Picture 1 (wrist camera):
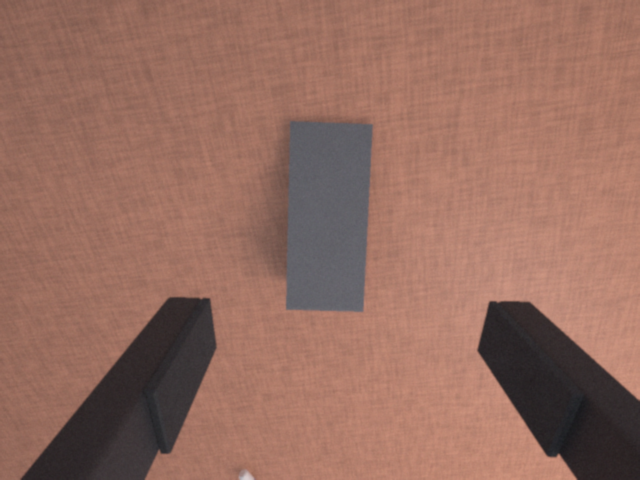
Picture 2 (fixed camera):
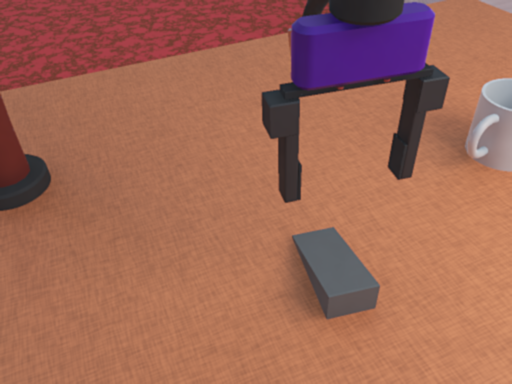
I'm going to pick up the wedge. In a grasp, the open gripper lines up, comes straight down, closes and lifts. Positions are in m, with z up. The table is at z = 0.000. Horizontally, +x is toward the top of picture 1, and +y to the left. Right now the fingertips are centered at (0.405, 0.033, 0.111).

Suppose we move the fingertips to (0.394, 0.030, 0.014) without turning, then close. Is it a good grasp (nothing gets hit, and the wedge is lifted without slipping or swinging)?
Yes
